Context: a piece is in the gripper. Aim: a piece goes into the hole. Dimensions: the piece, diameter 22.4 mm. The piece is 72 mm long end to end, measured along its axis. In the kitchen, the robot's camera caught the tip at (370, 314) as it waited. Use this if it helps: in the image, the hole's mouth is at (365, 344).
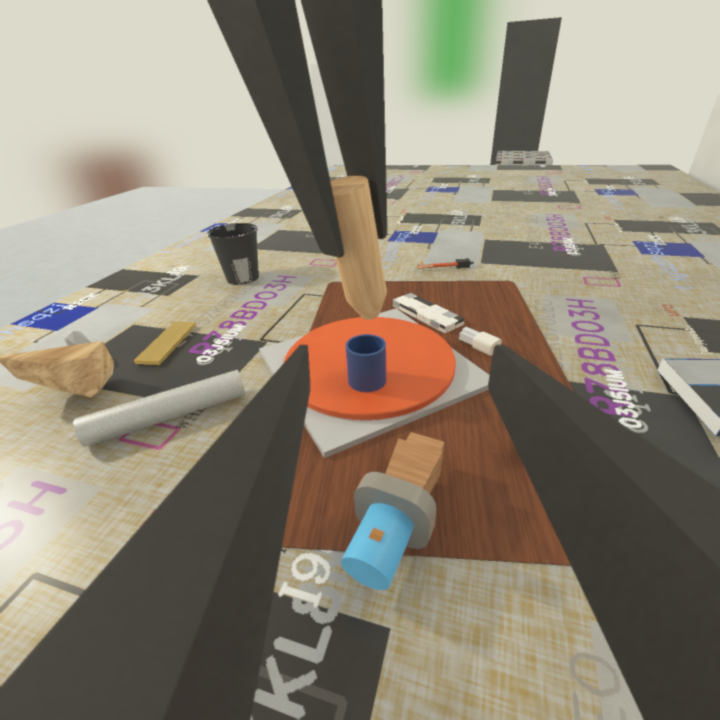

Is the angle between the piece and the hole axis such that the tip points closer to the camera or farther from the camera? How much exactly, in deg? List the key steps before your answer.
If it were straight, the piece would be seen about 62° from end-on
It's seen about 55° from end-on
Its back end leans 62 - 55 = 7° closer to the camera, so its tip points farther from the camera
Answer: Farther, 7°
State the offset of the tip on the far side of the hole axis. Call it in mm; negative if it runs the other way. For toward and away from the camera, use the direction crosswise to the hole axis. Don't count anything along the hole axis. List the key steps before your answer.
Tip at (370, 314), hole at (365, 344)
Gap along the axis ≈ 41.1 mm
Pushed straight in, it lands at (372, 373)
Its miss has a component of 29.3 px closer to the camera
Scale that way ≈ 0.85 px/mm
Offset = 29.3 / 0.85 = 34.5 mm
Answer: -34.5
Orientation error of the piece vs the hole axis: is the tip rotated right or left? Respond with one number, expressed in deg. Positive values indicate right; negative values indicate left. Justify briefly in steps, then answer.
Tip at (370, 314)
50 mm back along its center line: (352, 230)
If it were straight, that would be at (367, 223)
The difference has a component of 14.7 px left
At about 2.05 px/mm, that's 14.7 / 2.05 = 7.2 mm
Its back end leans asin(7.2 / 50) = 8° that way, so its tip points right
Answer: +8
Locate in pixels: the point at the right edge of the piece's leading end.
(379, 312)
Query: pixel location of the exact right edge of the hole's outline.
(383, 343)
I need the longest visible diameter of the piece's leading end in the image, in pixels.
19 px
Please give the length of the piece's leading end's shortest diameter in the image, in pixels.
11 px
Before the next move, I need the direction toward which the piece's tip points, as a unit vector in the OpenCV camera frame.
[0.19, 0.73, 0.66]
